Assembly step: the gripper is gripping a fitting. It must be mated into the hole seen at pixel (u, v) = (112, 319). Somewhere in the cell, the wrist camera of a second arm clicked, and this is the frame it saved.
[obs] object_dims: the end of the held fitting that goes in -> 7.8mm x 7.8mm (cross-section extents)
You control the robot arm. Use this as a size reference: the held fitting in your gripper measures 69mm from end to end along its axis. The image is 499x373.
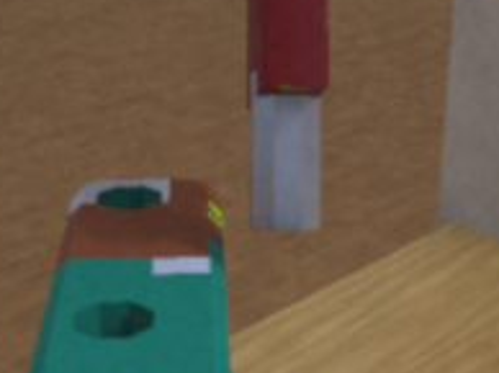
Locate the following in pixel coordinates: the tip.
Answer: (285,230)
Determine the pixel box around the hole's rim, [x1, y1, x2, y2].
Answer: [70, 301, 154, 338]
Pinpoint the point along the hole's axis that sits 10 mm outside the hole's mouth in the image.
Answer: (109,231)
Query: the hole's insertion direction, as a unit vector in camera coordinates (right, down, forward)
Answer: [0.01, 0.94, 0.35]
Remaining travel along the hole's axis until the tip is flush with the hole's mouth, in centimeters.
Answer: 0.36 cm
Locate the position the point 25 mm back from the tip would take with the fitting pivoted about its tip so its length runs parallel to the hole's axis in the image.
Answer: (288,18)
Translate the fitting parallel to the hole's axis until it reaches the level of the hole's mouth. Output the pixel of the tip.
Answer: (284,259)
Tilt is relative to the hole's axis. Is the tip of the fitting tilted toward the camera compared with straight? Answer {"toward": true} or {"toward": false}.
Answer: {"toward": true}
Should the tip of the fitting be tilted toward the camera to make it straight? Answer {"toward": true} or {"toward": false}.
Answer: {"toward": false}
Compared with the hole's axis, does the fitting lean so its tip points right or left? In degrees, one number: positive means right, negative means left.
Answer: -0.8
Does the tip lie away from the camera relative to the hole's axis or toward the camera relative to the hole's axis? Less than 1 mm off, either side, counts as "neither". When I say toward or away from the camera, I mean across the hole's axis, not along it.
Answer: Away
